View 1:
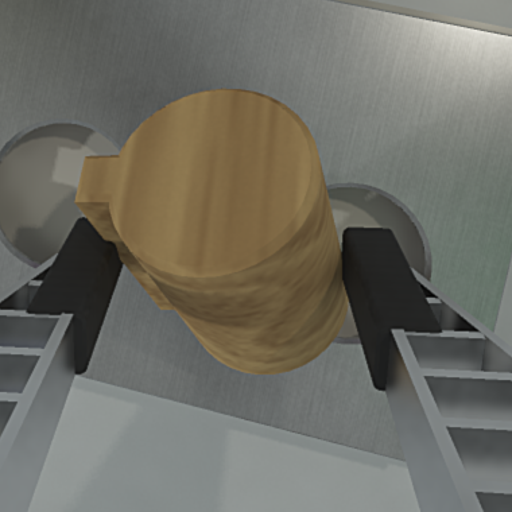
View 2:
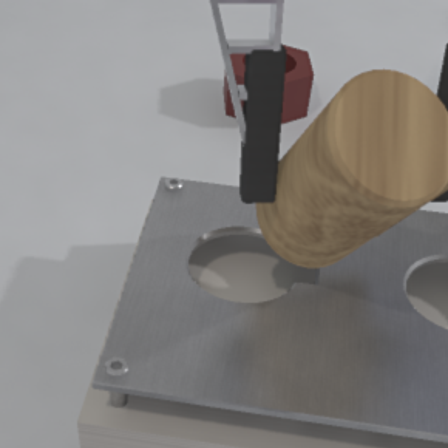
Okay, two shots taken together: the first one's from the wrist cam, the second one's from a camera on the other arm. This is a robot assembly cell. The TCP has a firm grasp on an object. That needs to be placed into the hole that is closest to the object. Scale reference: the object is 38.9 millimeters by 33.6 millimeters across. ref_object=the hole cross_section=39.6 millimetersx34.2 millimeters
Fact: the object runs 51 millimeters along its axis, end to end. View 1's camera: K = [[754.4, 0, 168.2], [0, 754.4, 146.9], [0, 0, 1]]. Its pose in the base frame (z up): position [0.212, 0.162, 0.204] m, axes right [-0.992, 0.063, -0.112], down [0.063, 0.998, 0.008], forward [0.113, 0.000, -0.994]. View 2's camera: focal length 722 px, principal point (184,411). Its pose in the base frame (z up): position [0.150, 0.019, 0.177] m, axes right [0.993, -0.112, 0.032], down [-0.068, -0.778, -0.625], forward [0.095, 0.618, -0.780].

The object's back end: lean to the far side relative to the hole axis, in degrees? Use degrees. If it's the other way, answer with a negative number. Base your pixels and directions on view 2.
-30

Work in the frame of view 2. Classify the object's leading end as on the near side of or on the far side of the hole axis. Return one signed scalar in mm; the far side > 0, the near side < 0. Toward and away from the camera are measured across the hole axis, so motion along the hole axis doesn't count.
8.6

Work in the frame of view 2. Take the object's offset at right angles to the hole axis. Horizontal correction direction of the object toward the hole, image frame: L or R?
L

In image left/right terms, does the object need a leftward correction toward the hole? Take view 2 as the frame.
Yes

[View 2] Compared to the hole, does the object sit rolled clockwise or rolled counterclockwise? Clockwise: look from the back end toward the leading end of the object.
Counterclockwise

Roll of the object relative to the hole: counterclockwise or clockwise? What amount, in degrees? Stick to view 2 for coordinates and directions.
Counterclockwise, 11°

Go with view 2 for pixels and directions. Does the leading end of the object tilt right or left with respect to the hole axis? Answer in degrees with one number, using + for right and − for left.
-18

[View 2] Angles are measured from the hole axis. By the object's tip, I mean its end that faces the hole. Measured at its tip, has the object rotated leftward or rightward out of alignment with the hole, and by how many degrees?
Leftward, 18°
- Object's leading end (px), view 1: (266,295)
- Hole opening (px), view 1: (348,263)
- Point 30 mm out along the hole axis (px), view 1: (368,289)
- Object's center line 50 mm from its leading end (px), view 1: (209,174)
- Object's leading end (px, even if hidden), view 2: (307,214)
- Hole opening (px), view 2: (243,262)
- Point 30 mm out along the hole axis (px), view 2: (254,177)
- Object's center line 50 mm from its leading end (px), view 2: (395,136)
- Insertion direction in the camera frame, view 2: [-0.03, 0.62, 0.78]
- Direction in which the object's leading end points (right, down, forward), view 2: [-0.24, 0.10, 0.97]
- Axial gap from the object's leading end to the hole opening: 14.4 mm
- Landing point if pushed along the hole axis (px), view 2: (299,252)
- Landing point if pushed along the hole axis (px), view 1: (265,282)

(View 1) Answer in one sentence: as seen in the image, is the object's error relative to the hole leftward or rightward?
Its error is leftward.

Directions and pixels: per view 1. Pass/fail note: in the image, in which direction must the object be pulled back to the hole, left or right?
Right
